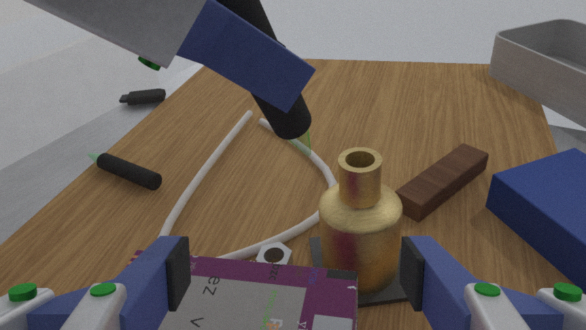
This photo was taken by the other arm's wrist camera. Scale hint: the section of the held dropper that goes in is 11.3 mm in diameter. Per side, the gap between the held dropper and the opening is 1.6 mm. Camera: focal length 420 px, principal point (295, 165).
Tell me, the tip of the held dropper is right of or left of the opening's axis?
left
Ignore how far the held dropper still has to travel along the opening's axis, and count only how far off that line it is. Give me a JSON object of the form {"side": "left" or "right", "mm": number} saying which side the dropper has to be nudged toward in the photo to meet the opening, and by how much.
{"side": "right", "mm": 22}
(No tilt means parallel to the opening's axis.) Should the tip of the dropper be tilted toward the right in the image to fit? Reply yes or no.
no
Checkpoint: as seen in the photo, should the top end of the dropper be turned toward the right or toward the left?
right
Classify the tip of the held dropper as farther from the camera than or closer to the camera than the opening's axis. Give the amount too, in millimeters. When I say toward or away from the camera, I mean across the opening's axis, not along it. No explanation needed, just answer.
closer, 31 mm
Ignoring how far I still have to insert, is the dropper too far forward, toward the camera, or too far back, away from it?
It's too far forward.
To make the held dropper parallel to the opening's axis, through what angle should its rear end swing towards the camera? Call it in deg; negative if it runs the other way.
-25
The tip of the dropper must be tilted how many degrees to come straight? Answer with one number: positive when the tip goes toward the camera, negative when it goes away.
+25°
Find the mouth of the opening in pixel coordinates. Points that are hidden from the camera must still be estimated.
(359, 159)
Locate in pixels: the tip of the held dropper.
(308, 154)
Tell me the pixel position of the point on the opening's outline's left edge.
(345, 159)
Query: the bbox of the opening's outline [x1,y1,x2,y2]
[345, 151, 374, 168]
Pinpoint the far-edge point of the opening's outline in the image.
(359, 151)
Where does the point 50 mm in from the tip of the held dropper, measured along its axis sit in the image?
(264, 70)
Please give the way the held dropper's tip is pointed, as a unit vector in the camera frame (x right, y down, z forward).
[0.29, 0.47, 0.83]
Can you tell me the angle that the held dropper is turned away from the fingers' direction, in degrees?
37 degrees
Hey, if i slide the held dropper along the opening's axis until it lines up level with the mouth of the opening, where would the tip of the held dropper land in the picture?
(312, 202)
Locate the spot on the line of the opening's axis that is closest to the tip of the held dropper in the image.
(360, 113)
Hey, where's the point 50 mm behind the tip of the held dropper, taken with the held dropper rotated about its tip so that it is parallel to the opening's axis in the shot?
(298, 27)
